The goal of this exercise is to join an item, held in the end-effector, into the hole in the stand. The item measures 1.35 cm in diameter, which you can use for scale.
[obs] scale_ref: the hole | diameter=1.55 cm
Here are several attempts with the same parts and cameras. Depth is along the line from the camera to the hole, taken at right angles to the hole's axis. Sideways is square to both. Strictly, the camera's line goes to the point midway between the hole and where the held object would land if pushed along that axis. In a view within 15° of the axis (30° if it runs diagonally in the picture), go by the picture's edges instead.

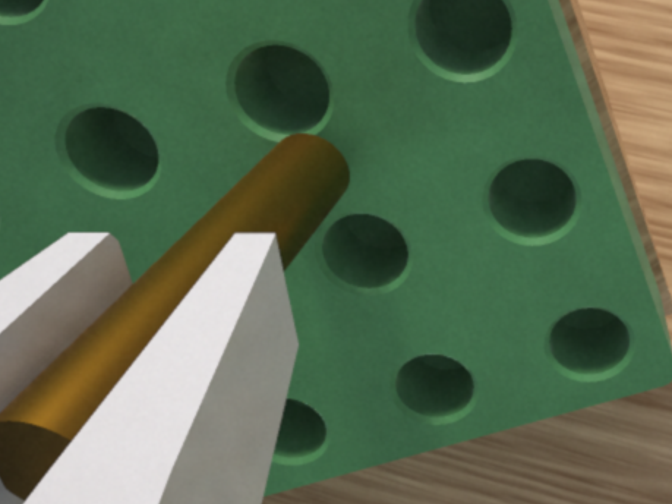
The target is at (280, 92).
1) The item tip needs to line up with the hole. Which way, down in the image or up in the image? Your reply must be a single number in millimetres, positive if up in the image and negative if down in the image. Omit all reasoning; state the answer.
13.0
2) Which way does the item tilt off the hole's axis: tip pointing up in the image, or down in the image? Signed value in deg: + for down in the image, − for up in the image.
-6

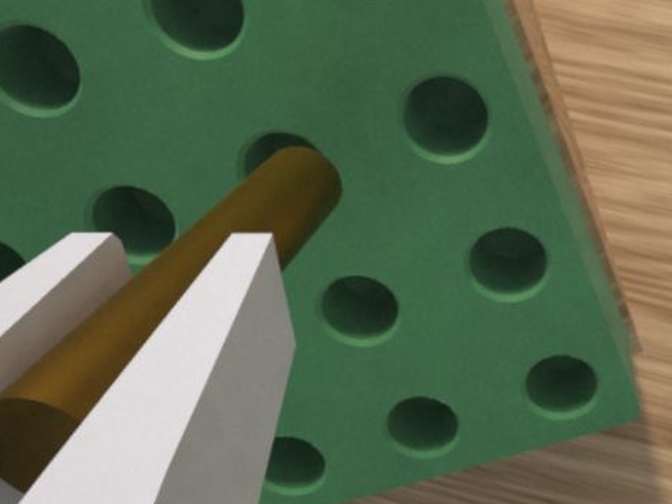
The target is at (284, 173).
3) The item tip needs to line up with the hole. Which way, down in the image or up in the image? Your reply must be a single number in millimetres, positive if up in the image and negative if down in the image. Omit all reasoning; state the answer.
-3.0
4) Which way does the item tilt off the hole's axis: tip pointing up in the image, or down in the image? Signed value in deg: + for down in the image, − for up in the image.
-1

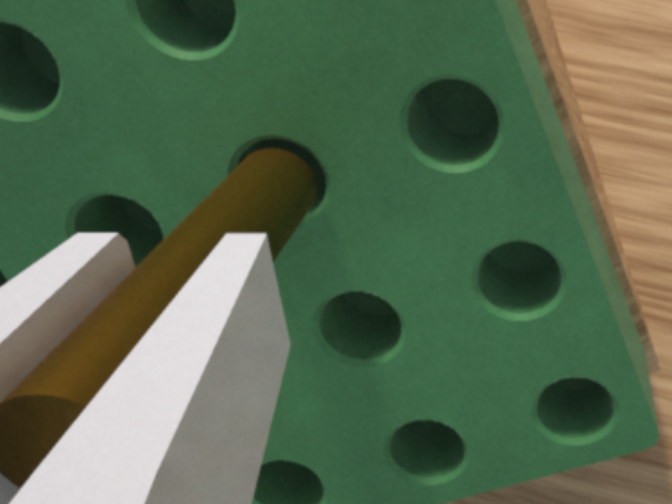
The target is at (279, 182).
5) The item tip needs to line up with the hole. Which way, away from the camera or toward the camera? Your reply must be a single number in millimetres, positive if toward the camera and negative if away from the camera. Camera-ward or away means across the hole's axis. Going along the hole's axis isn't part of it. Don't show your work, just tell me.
0.0
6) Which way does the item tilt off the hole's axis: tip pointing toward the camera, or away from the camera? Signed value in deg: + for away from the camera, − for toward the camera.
0

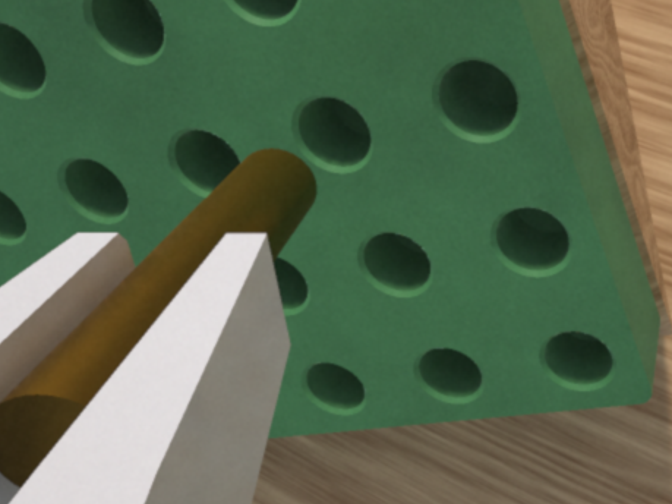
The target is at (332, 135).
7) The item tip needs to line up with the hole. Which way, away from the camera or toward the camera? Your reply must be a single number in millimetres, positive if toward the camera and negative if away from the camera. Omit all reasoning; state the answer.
-2.8
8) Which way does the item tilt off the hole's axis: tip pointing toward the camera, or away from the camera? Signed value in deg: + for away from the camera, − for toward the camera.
12

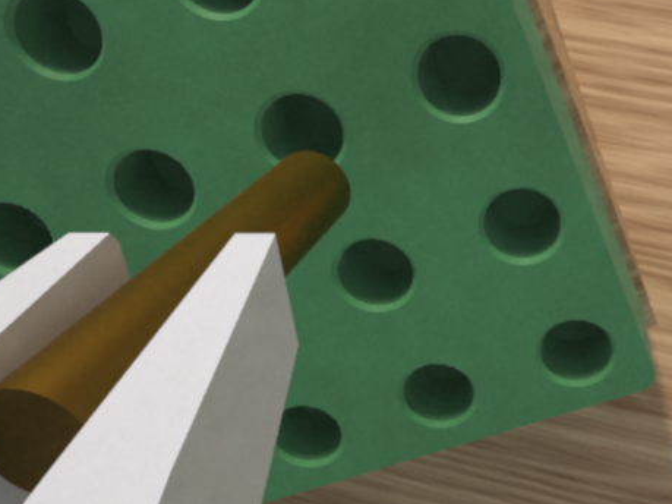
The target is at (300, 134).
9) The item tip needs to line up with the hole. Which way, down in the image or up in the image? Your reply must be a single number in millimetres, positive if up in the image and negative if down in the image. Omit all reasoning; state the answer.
4.2
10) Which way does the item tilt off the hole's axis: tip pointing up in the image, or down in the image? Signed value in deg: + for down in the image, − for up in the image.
-1

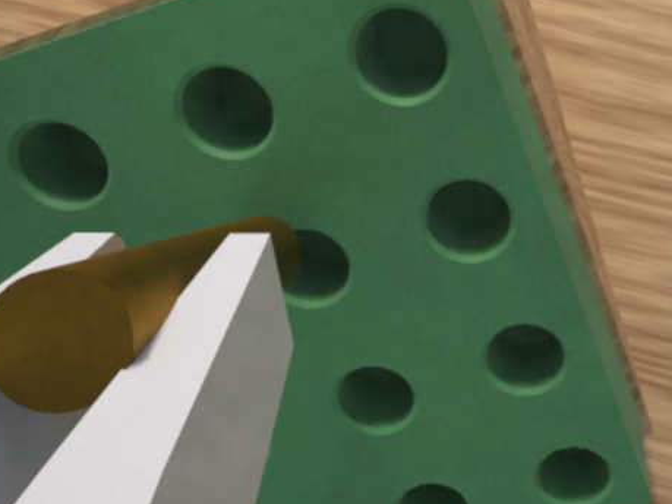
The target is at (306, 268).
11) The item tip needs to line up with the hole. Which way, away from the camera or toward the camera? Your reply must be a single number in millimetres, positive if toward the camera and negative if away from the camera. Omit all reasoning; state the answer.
-2.9
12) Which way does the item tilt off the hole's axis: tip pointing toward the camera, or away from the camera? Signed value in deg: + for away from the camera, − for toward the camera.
20

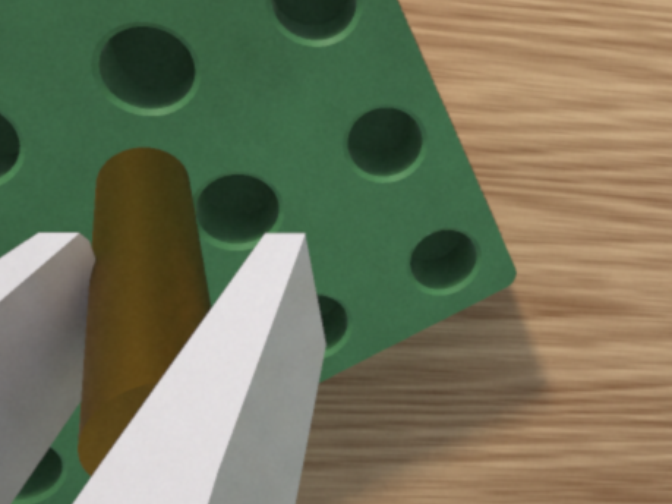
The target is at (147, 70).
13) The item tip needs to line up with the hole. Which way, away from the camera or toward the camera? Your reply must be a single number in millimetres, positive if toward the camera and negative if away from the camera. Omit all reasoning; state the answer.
12.8
